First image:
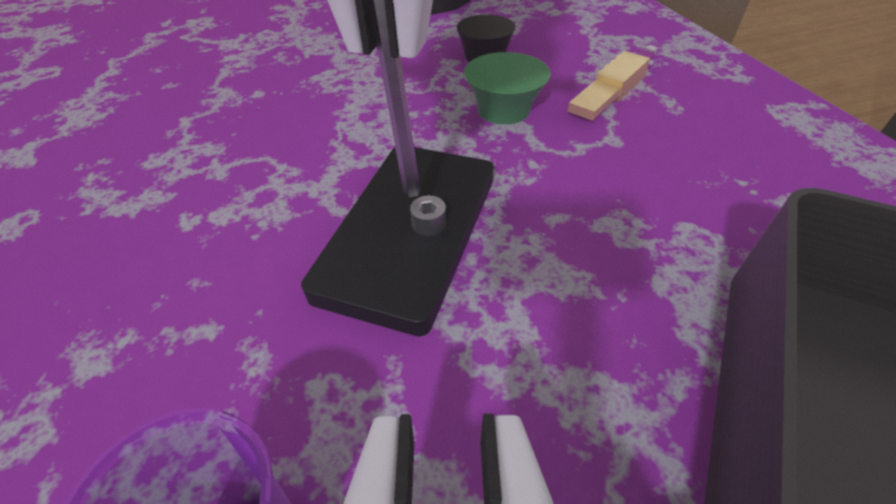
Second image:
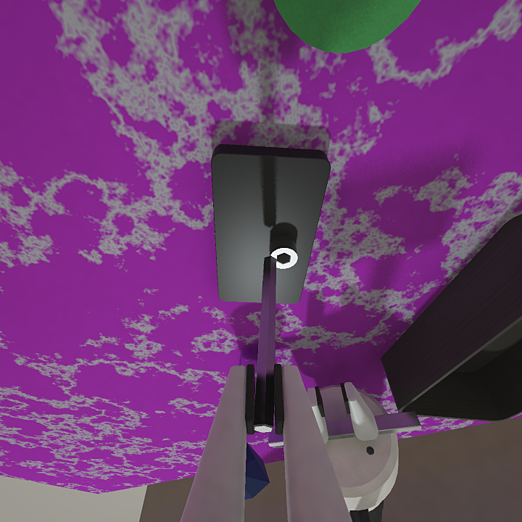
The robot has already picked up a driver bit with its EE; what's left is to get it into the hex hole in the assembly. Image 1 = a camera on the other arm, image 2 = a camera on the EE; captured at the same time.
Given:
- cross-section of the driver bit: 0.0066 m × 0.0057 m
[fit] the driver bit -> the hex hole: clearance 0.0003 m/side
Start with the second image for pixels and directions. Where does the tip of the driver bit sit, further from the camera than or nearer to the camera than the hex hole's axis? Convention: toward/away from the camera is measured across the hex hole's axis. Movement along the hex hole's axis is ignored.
Nearer

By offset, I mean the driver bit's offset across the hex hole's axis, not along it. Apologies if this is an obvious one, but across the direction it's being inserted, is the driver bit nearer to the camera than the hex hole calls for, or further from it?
nearer

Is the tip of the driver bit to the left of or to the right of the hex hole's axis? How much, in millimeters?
Left, 7 mm

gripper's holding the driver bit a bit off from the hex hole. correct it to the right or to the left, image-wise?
to the right

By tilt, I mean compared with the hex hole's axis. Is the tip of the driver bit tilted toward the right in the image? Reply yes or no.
yes

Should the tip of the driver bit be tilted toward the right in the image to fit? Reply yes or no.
no
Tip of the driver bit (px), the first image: (412, 192)
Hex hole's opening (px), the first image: (427, 207)
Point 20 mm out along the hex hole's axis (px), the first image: (424, 166)
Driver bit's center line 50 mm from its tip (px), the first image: (391, 68)
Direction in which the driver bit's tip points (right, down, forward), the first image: [0.08, 0.68, 0.73]
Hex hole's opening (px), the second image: (283, 258)
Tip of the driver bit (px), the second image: (270, 260)
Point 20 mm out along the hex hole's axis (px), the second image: (286, 288)
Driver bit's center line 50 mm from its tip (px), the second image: (266, 356)
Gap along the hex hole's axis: 4 mm
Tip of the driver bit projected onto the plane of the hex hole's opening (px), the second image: (269, 254)
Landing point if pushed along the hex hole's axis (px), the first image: (413, 200)
